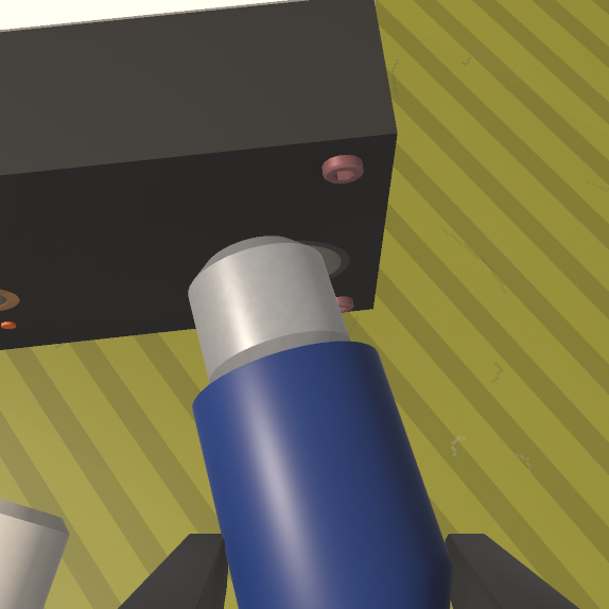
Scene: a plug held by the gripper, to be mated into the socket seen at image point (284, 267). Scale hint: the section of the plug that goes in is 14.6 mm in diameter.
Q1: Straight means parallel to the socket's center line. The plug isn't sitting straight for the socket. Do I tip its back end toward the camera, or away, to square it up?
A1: Away
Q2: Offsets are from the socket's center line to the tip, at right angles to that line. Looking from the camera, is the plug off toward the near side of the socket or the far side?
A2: Near side
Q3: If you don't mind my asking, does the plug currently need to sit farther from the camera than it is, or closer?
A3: farther
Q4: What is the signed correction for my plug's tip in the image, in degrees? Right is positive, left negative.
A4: 10°
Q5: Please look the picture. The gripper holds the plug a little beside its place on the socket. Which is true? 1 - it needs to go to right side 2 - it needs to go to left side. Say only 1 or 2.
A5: 1
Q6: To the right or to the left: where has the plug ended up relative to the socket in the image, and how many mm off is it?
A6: To the left, 4 mm
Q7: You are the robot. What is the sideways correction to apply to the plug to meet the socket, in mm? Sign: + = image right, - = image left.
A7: +4 mm
